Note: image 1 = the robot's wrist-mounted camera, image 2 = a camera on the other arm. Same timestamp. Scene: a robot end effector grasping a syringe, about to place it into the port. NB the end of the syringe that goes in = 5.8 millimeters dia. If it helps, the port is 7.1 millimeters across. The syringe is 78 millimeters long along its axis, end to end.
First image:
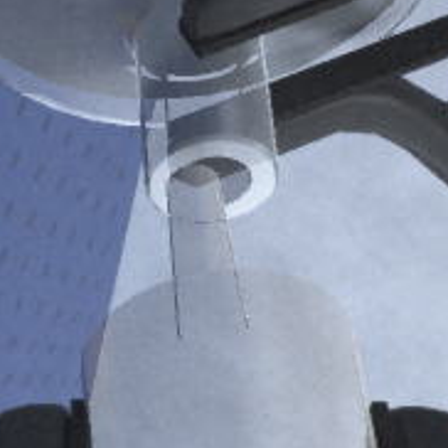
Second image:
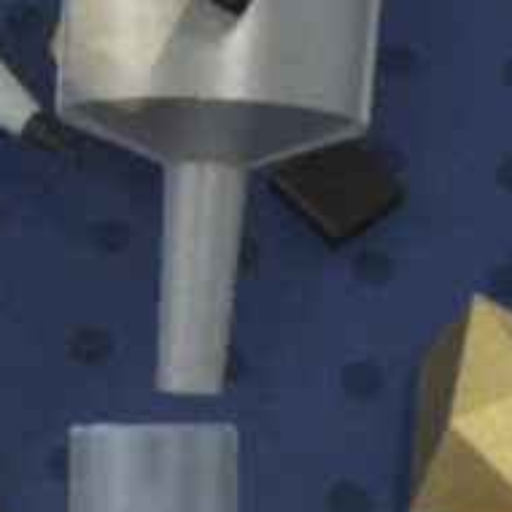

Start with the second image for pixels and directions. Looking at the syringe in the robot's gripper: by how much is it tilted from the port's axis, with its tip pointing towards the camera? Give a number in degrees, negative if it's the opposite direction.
-1
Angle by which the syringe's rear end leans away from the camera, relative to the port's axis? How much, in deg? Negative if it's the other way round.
-1
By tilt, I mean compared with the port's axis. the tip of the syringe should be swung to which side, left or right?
right
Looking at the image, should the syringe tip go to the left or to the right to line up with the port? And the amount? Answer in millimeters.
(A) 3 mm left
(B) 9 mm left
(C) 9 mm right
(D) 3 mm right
A
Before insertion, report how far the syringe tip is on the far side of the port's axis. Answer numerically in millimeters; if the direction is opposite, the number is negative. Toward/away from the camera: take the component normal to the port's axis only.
+2
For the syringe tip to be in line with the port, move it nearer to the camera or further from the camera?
Nearer
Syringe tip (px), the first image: [192, 183]
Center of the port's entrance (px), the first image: [211, 183]
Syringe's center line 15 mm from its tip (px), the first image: [211, 320]
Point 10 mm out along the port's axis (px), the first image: [221, 275]
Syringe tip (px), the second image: [189, 392]
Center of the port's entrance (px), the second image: [152, 425]
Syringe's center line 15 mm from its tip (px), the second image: [205, 179]
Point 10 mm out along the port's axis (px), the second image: [153, 282]
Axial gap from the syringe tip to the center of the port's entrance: 2 mm
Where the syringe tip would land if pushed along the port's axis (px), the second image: [188, 424]
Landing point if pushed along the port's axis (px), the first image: [190, 162]
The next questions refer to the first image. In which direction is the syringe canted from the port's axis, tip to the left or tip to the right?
Left
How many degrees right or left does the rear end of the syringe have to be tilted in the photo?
2° left.
